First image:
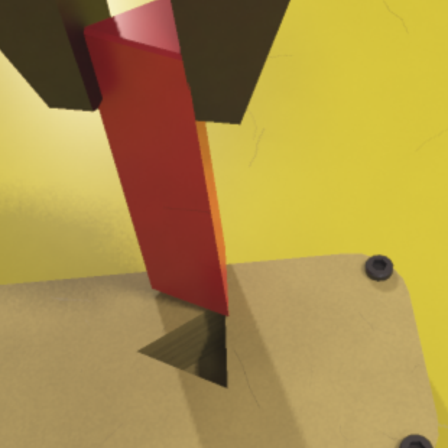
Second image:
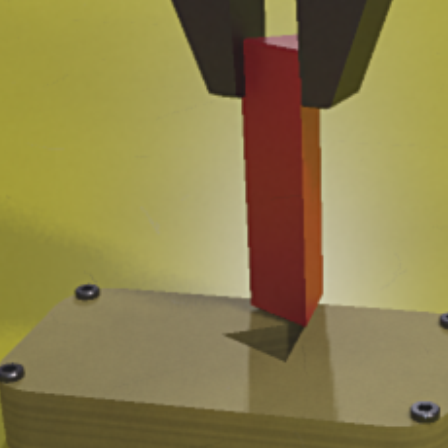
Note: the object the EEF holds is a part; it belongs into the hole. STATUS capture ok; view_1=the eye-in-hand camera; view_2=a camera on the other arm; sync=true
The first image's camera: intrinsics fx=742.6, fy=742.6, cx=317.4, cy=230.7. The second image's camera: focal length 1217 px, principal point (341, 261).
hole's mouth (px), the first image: (196, 345)
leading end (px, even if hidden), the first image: (202, 285)
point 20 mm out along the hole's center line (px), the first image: (181, 288)
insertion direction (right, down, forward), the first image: [0.01, 0.64, 0.77]
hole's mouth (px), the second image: (271, 338)
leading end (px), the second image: (293, 310)
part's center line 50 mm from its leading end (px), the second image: (287, 111)
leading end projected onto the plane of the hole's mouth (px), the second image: (293, 311)
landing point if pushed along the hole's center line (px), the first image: (202, 286)
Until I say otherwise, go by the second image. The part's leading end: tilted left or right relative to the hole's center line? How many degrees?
left, 1°
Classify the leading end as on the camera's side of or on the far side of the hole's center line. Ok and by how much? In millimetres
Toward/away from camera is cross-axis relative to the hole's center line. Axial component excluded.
far side, 14 mm
